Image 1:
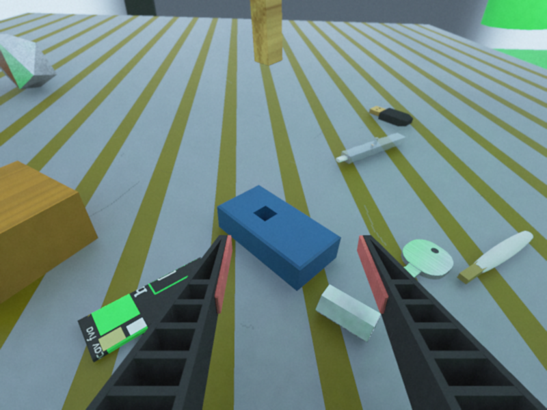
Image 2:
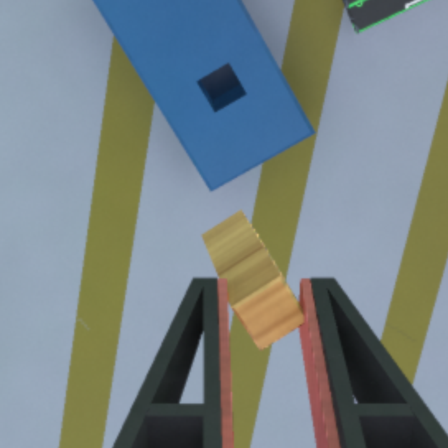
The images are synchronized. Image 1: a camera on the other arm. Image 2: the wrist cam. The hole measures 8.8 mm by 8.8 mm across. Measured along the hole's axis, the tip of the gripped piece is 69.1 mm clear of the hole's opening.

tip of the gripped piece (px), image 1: (268, 61)
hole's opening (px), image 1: (265, 213)
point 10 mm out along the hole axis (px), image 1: (265, 197)
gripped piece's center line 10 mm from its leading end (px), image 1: (267, 33)
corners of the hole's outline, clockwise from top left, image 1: (252, 212), (265, 205), (277, 213), (264, 221)
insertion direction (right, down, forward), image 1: [-0.04, 0.78, 0.62]
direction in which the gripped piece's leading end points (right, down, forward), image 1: [0.04, 0.73, 0.68]
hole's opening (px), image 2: (221, 87)
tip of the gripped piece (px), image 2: (233, 240)
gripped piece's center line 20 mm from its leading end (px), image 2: (255, 284)
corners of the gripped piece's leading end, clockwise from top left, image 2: (200, 234), (240, 208), (264, 245), (225, 270)
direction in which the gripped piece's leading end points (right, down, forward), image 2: [-0.13, -0.27, 0.95]
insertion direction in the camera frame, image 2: [-0.04, -0.33, 0.94]
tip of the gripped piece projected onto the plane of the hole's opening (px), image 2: (212, 131)
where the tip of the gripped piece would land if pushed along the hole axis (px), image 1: (264, 200)

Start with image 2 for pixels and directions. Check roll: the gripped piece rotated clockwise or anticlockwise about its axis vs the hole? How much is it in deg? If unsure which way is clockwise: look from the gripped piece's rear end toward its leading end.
anticlockwise, 1.6 deg

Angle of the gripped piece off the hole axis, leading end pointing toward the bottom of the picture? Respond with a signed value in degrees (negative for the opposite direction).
3.2

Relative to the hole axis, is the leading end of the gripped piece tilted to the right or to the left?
left

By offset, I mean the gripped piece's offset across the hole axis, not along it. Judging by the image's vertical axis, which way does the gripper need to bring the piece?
Up

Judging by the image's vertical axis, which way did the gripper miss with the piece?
Down

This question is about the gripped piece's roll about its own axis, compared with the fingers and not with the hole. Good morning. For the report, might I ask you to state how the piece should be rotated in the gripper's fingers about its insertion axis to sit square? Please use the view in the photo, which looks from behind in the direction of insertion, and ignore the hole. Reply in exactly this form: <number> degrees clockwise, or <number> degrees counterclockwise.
32.1 degrees clockwise

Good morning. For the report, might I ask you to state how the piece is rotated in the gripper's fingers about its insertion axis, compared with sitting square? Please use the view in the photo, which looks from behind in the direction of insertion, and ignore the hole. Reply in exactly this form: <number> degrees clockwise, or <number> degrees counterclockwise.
32.1 degrees counterclockwise

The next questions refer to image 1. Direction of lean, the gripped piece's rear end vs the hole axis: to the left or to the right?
left

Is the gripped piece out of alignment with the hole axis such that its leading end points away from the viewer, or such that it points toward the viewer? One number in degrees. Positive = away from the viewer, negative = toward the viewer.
4.4

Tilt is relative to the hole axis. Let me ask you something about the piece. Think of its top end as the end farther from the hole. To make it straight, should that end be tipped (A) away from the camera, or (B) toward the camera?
A
